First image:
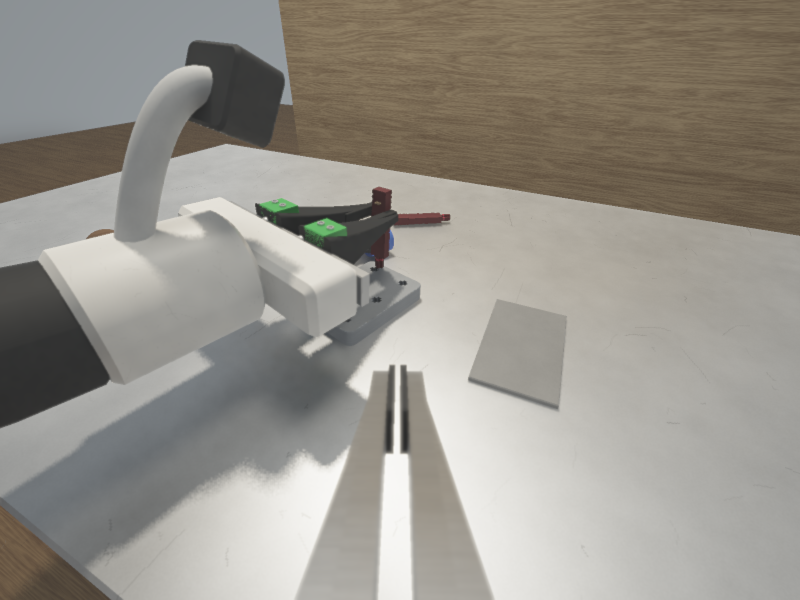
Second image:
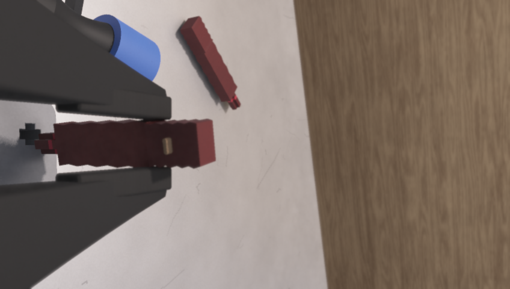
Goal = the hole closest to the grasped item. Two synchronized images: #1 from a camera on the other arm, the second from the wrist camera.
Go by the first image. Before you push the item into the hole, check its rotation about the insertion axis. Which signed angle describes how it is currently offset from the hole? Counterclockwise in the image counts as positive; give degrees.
+9°
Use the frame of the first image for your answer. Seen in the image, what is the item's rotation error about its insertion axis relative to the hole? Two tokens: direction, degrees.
anticlockwise 9
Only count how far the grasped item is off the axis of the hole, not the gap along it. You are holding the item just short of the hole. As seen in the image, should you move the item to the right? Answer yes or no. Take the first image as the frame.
No
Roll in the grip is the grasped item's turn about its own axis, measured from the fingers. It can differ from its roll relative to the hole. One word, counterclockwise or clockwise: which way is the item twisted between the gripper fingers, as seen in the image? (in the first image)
counterclockwise
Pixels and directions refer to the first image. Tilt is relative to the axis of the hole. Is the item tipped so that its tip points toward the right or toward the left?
Its tip points toward the left.
